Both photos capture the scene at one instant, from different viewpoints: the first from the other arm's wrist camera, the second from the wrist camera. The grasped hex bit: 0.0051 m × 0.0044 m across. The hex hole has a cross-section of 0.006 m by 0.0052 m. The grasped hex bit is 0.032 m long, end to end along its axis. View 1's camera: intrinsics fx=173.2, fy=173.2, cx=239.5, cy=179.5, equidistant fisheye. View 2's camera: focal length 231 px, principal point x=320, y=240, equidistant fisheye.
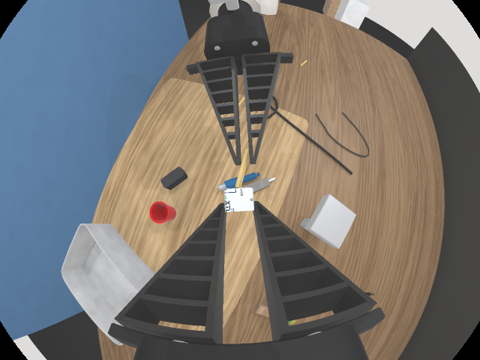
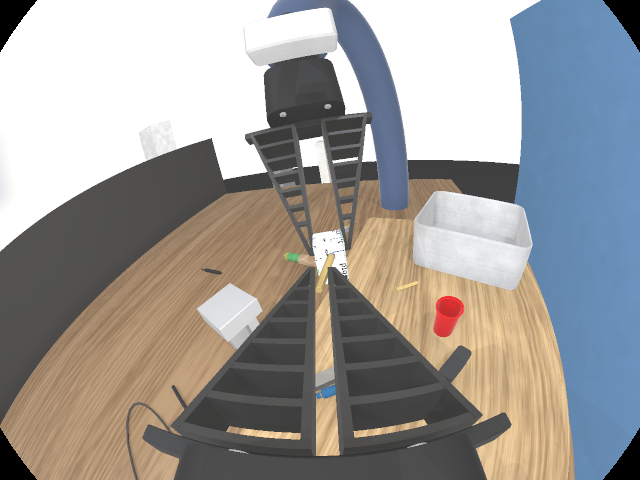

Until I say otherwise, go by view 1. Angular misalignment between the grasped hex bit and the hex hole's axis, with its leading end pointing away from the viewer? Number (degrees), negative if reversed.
-4
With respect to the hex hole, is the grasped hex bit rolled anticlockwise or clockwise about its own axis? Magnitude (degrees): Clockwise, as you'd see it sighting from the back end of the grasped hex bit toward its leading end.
Unclear from this view: probably between 3° clockwise and 32° anticlockwise. A closer look or another angle would help.
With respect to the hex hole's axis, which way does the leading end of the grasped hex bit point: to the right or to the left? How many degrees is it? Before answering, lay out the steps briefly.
Leading end at x=237, y=188
30 mm back along its center line: x=247, y=152
If it were straight, that would be at x=235, y=150
The difference has a component of 11.4 px to the right
At about 1.26 px/mm, that's 11.4 / 1.26 = 9.0 mm
Its back end leans asin(9.0 / 30) = 17° that way, so its leading end points to the left
=> Left, 17°
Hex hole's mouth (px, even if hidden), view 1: x=237, y=189
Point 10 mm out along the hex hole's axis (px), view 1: x=237, y=176
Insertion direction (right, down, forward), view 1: [0.06, 0.99, -0.13]
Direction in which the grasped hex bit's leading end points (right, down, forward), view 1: [-0.25, 0.95, -0.20]
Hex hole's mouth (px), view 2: x=331, y=256
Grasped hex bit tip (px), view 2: x=331, y=256
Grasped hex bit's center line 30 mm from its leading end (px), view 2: x=319, y=287
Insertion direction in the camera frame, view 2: [-0.03, -0.42, 0.91]
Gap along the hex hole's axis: 0.8 mm
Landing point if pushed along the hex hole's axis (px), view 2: x=331, y=256
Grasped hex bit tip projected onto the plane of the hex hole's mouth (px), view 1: x=237, y=189
